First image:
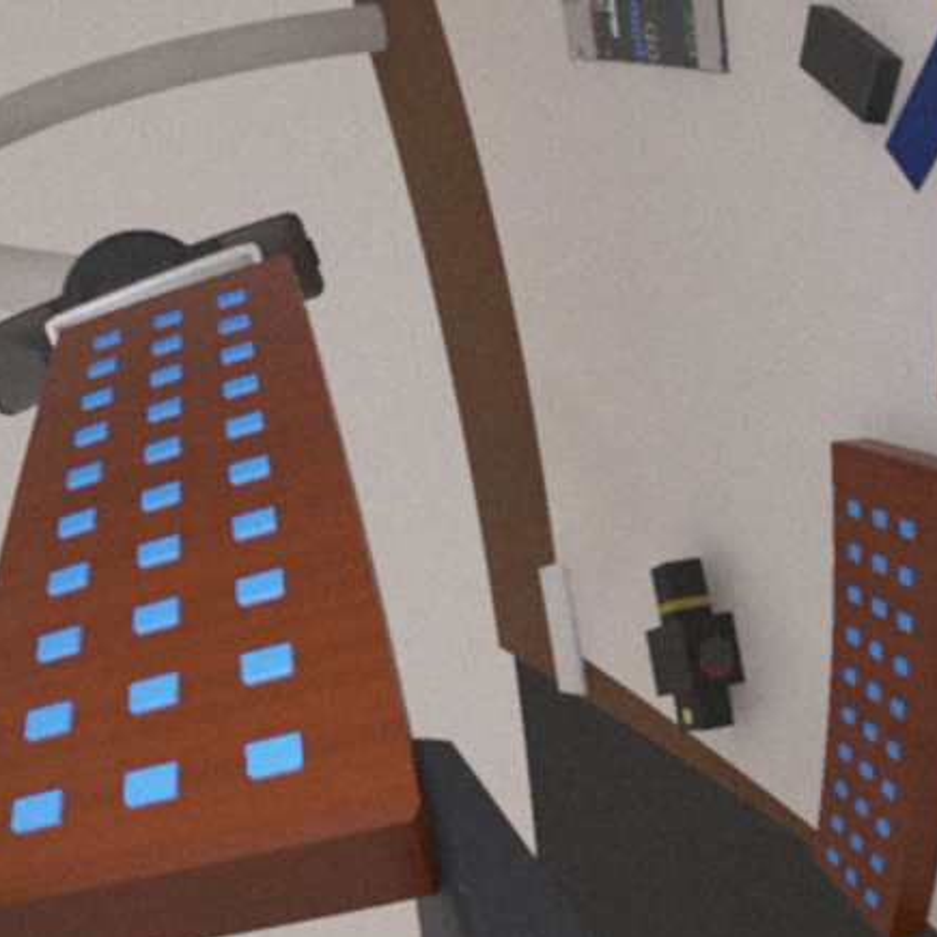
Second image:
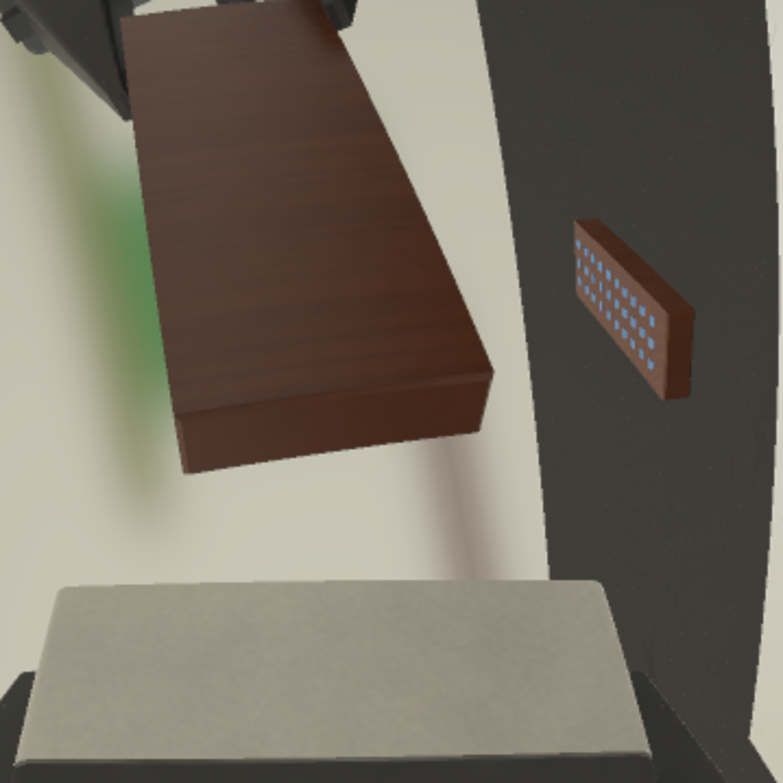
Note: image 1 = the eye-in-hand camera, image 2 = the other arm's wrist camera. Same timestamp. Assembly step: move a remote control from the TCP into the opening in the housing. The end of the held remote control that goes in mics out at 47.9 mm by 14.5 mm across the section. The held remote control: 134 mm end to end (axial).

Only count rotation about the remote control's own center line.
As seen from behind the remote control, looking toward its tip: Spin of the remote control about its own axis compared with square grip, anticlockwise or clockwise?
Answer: anticlockwise
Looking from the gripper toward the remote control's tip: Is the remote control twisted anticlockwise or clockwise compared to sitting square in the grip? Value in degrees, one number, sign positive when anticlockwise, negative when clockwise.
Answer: +21
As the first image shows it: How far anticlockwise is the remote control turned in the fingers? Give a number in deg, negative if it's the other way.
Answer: +21
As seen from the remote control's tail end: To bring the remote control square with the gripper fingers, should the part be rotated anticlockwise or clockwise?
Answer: clockwise
